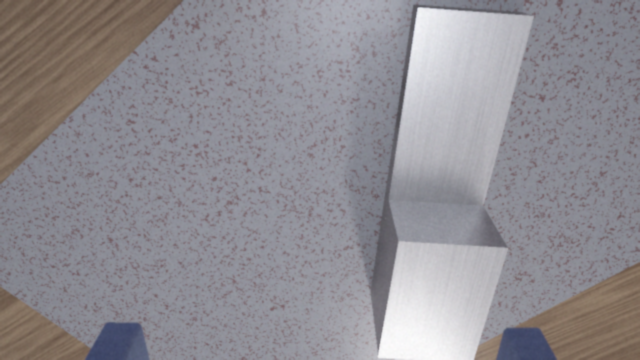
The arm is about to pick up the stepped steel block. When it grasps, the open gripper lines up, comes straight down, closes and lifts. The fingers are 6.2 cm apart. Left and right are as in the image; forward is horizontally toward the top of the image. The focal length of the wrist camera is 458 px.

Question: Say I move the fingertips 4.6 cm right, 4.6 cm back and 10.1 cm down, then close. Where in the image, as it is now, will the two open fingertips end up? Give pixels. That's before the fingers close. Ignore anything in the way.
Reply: (358, 240) and (506, 242)

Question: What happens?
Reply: It's held firmly, and lifts cleanly.
